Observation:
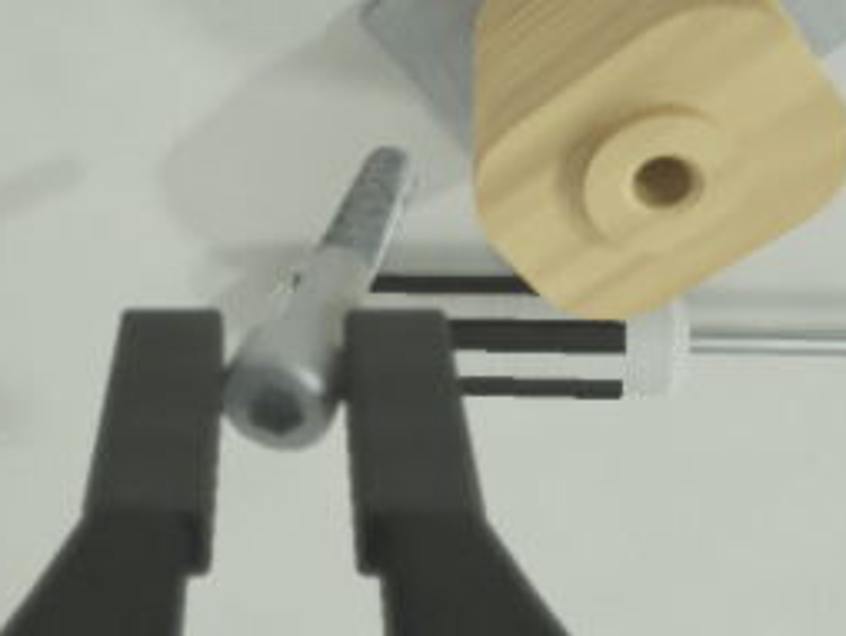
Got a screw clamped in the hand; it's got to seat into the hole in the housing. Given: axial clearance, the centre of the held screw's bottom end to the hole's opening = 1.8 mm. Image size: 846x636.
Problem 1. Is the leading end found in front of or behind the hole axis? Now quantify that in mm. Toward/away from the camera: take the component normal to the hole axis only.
In front, 5.8 mm
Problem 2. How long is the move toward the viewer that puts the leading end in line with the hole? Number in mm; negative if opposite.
-5.8
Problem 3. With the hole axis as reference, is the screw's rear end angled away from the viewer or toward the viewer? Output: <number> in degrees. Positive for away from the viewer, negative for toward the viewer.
-2
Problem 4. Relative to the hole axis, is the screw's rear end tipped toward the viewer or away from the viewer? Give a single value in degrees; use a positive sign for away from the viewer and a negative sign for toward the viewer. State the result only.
-2
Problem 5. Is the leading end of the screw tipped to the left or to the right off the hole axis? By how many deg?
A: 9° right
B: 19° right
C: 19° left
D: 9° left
A
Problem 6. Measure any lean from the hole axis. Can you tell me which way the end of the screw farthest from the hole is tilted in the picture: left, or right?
Left
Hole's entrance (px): (663, 187)
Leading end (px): (391, 170)
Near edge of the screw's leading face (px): (387, 145)
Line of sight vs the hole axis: 30°
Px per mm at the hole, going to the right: 10.1
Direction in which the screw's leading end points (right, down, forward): [0.30, -0.51, 0.81]
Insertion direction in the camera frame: [0.14, -0.54, 0.83]
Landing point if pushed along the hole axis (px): (392, 162)
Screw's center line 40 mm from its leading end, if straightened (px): (357, 416)
